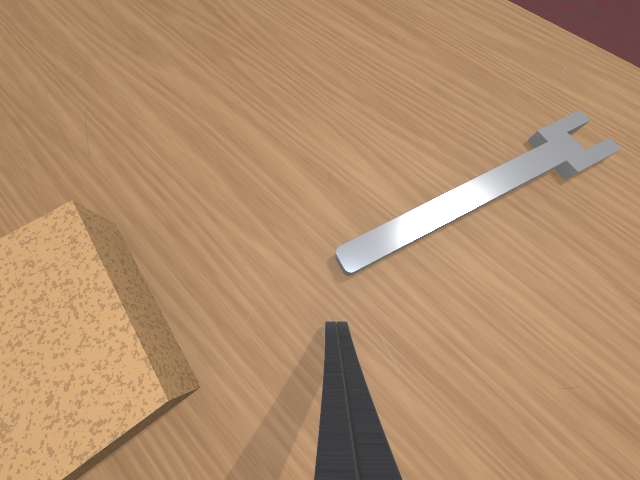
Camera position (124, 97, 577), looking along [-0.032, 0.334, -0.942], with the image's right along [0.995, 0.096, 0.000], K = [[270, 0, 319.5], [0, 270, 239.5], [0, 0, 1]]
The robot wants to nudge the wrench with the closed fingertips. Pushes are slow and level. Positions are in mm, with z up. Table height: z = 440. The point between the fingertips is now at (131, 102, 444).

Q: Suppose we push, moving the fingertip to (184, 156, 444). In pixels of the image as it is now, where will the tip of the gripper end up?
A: (442, 230)

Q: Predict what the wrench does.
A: It slides along with almost no turn.

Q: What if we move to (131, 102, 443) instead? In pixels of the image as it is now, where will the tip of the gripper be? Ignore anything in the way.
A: (336, 327)
